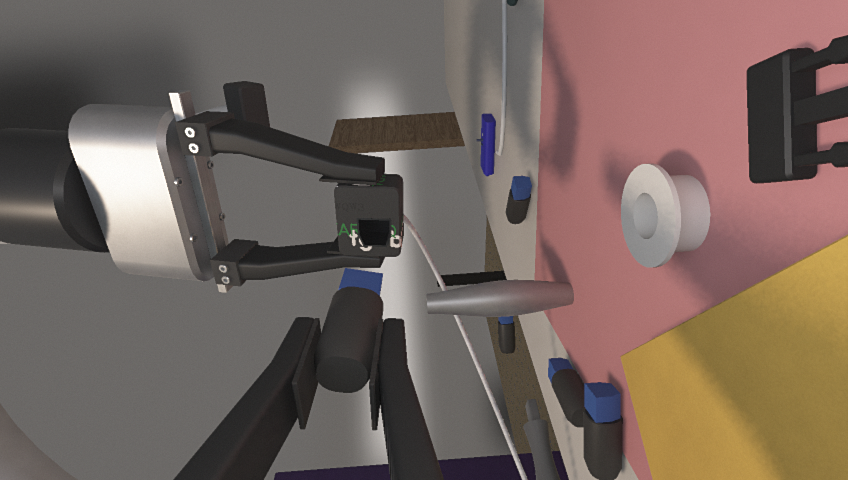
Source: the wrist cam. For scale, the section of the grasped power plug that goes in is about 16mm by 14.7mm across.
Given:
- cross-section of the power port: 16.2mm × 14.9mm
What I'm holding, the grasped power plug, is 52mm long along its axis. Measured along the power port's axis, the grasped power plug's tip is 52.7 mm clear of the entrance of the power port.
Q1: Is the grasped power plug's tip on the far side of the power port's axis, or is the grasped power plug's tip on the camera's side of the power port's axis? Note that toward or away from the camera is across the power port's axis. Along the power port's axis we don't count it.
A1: Camera's side
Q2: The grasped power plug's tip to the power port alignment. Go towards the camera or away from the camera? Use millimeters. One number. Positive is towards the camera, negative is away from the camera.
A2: -2.7
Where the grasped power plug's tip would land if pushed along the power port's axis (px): (379, 229)
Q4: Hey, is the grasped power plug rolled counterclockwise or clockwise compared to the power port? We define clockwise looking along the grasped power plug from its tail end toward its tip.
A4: Clockwise
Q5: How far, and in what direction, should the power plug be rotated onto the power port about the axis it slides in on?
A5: 9 degrees counterclockwise
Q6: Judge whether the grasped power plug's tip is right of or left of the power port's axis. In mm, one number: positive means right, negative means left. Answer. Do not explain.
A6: +1.8
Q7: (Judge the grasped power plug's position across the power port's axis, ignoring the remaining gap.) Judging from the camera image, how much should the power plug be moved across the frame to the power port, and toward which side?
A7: 1.8 mm toward the left
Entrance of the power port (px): (374, 232)
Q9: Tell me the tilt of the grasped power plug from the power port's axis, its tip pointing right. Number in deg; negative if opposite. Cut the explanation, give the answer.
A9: -2
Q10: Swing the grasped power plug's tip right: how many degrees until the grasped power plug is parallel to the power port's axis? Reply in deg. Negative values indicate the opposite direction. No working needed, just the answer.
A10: +2
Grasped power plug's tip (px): (362, 284)
